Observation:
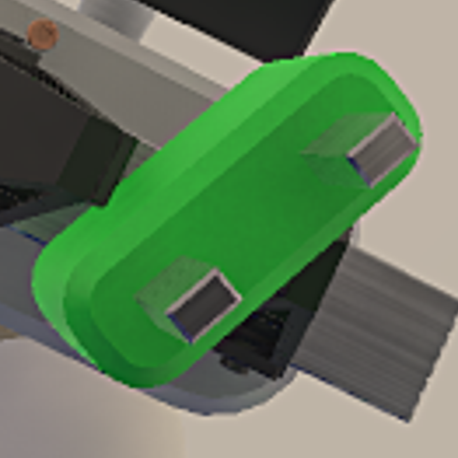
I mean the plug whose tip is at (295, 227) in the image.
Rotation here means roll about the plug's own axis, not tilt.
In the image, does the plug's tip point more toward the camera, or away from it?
toward
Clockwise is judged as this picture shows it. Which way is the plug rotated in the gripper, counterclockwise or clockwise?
clockwise
